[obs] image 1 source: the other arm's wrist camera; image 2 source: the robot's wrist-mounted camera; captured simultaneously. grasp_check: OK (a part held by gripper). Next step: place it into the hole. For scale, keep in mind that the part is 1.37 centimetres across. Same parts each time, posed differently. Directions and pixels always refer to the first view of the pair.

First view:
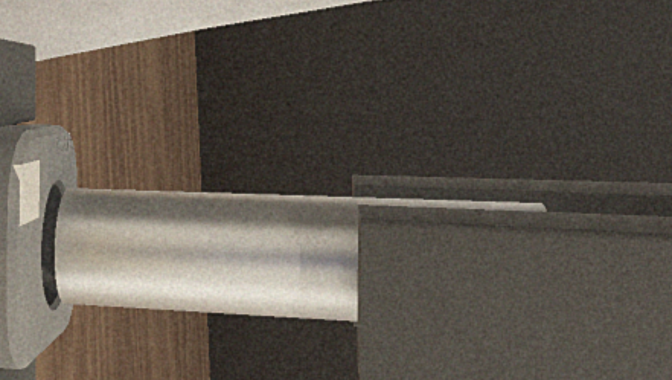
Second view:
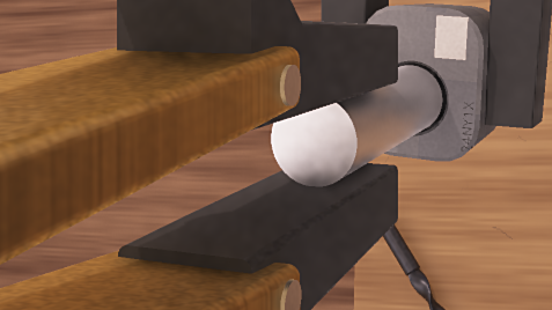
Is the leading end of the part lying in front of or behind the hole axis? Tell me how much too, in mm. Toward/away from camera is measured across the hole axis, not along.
in front, 0.2 mm

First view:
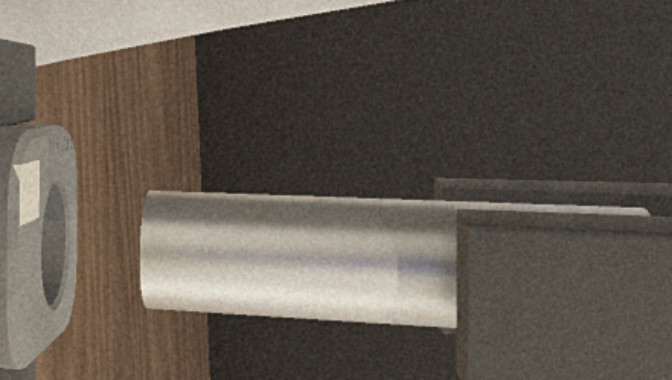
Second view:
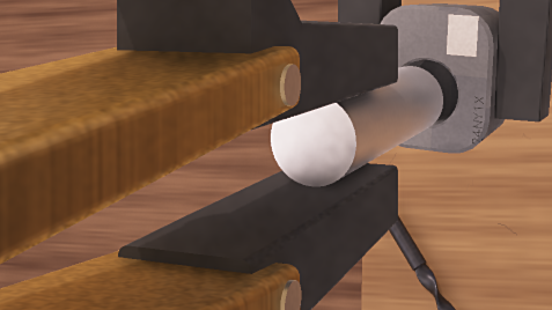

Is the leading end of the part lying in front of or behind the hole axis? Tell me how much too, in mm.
0.0 mm
